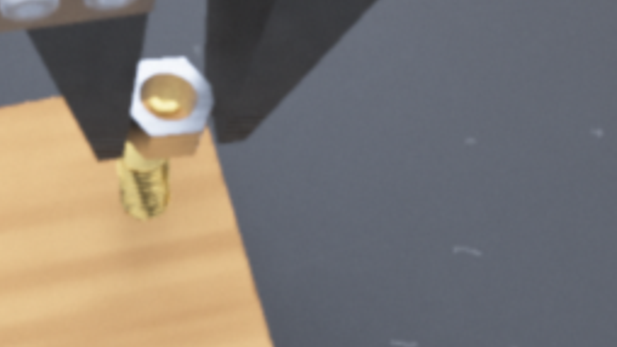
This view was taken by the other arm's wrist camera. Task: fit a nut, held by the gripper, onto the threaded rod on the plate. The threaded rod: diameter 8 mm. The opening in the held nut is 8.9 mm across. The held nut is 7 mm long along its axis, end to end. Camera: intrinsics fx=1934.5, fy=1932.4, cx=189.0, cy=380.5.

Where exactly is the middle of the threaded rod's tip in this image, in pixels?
[143, 149]
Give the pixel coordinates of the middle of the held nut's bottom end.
[160, 123]
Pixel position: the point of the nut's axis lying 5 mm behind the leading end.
[166, 103]
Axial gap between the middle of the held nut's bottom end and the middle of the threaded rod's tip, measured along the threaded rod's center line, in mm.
6 mm
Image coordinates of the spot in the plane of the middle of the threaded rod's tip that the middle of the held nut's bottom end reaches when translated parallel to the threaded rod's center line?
[161, 146]
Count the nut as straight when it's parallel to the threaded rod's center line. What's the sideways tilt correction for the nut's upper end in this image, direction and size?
Left, 10°
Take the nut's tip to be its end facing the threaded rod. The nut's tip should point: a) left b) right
b
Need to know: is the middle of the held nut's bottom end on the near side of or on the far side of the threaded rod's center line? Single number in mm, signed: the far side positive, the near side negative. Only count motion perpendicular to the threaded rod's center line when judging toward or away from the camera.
0
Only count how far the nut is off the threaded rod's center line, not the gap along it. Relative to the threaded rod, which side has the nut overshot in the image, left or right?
Right
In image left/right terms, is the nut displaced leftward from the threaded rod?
No
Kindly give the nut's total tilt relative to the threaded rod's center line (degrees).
10
